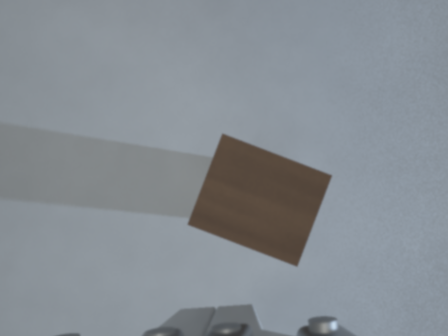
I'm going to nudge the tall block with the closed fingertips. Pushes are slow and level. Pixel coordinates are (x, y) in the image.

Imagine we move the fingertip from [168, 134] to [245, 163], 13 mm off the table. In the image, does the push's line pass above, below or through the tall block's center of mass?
Above it

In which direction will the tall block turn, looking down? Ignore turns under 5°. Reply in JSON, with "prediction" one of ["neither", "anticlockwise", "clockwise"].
{"prediction": "clockwise"}
